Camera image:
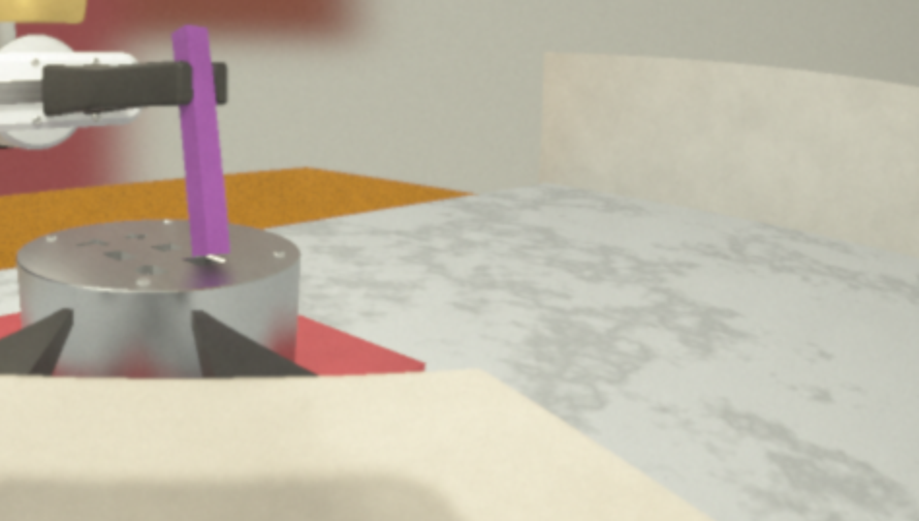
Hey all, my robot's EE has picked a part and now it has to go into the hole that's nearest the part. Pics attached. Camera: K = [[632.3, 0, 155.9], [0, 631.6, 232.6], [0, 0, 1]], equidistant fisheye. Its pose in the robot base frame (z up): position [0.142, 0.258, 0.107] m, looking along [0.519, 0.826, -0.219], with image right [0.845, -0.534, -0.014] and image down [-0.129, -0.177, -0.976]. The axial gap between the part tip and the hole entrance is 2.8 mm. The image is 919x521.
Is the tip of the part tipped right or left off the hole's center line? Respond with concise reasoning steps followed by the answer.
Tip at (211, 254)
50 mm back along its center line: (198, 115)
If it were straight, that would be at (211, 111)
The difference has a component of 13.3 px left
At about 2.87 px/mm, that's 13.3 / 2.87 = 4.6 mm
Its back end leans asin(4.6 / 50) = 5° that way, so its tip points right
Final answer: Right

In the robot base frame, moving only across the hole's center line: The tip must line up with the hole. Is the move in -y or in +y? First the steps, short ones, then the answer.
Move right ≈ -3.1 mm, along [0.80, -0.60, 0.00]
Move away from the camera ≈ 3.0 mm, along [0.60, 0.80, 0.00]
y: -3.1 × -0.6 + 3.0 × 0.8 = 4.3 mm
Final answer: +y

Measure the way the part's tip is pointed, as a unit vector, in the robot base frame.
[-0.07, -0.25, -0.97]

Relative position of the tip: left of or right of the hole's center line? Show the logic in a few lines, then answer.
Tip at (211, 254), hole at (202, 260)
Gap along the axis ≈ 2.8 mm
Pushed straight in, it lands at (211, 262)
Its miss has a component of 8.6 px right
Scale that way ≈ 2.81 px/mm
Offset = 8.6 / 2.81 = 3.1 mm
Final answer: Right

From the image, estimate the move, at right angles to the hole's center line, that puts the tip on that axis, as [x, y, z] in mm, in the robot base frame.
[-0.6, 4.2, 0.0]

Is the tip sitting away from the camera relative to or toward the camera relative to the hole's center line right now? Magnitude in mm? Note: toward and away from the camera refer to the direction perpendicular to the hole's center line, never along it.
Hard to tell from this view: somewhere between 8.0 mm toward and 3.0 mm away. I'd look again from closer, or from another side.

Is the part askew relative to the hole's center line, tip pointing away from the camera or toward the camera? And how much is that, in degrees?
14° toward

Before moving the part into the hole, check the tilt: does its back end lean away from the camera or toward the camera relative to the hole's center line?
Away

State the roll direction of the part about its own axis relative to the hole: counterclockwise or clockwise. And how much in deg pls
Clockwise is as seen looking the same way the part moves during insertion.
Unclear from this view: probably between 6° clockwise and 28° counterclockwise. A closer look or another angle would help.

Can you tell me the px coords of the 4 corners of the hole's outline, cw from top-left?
(181, 259), (205, 254), (224, 261), (199, 265)

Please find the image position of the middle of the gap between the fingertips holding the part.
(205, 83)

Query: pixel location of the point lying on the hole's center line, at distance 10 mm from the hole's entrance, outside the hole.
(202, 232)

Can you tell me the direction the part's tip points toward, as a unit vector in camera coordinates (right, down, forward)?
[0.09, 1.00, -0.03]
